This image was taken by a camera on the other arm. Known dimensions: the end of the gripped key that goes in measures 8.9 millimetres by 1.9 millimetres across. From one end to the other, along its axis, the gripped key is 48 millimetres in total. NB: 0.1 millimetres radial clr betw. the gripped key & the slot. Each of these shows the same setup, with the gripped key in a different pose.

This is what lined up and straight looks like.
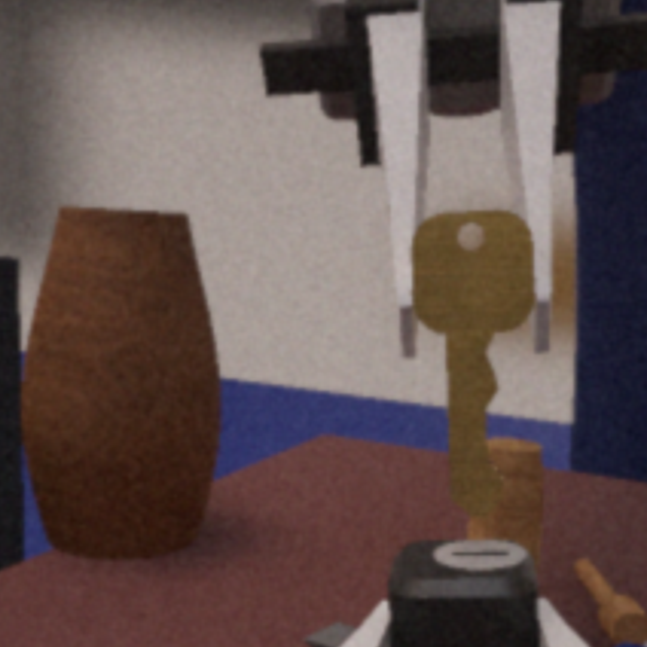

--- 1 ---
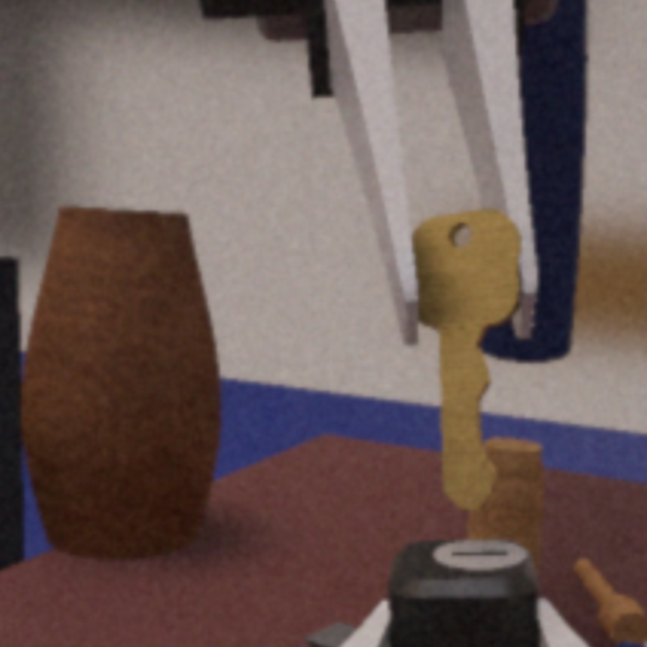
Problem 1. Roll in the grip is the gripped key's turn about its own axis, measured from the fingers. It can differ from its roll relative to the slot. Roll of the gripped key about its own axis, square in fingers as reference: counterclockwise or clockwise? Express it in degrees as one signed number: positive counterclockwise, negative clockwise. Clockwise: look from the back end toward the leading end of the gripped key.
-26
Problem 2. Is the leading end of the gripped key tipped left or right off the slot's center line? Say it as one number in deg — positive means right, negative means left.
0
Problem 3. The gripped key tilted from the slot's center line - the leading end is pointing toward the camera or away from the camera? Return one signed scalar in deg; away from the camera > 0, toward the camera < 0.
-12
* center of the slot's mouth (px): [480, 553]
